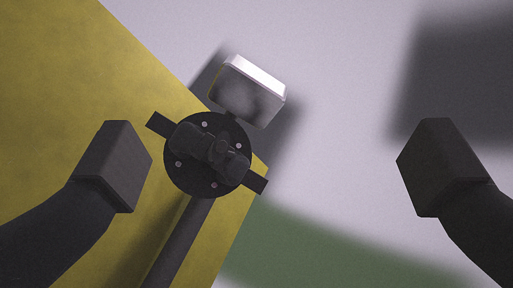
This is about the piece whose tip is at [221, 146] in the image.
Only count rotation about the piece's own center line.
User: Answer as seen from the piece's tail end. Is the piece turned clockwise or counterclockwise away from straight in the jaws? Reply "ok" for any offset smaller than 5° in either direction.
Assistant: Clockwise

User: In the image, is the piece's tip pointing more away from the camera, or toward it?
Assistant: Toward

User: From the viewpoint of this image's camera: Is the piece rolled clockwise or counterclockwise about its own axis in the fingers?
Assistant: Counterclockwise

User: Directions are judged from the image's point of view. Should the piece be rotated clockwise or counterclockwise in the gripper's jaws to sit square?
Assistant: Clockwise
